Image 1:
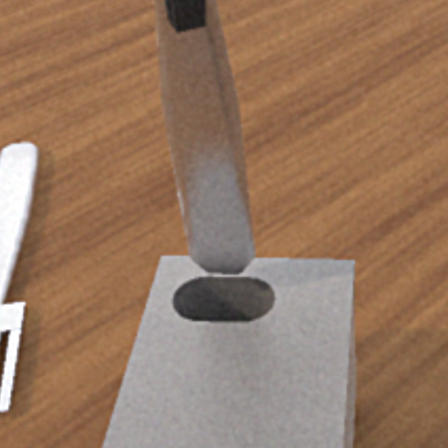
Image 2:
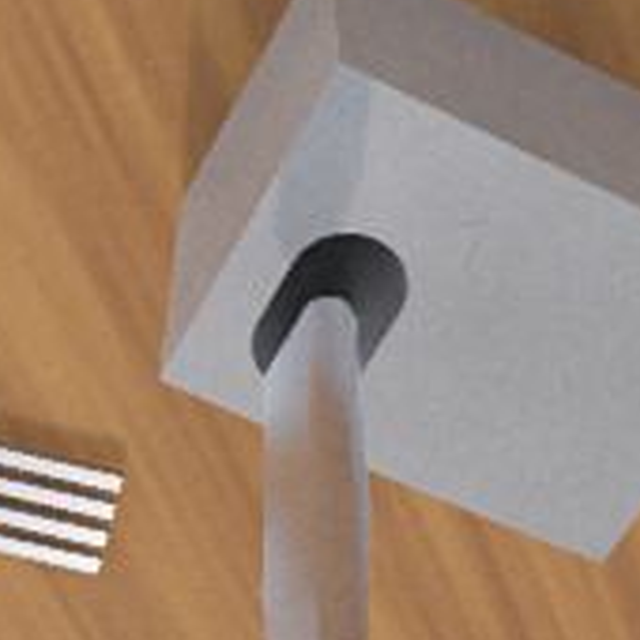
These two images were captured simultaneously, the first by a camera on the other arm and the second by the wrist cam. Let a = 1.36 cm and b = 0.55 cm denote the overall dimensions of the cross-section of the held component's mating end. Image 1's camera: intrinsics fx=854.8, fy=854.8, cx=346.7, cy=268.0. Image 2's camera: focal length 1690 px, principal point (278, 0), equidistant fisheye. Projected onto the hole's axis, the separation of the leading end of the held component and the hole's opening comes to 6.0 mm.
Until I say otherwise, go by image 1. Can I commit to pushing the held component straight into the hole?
Yes. It's lined up and straight, so guide it straight in.
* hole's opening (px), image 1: (223, 298)
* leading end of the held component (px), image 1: (224, 268)
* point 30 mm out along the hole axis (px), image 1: (206, 184)
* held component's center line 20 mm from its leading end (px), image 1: (213, 192)
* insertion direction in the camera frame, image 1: [0.01, 0.73, 0.68]
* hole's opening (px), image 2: (329, 316)
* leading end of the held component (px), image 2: (309, 331)
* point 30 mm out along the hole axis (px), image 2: (337, 472)
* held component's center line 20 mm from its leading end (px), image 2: (312, 435)
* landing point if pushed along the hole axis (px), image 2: (308, 304)
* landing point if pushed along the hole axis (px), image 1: (227, 289)
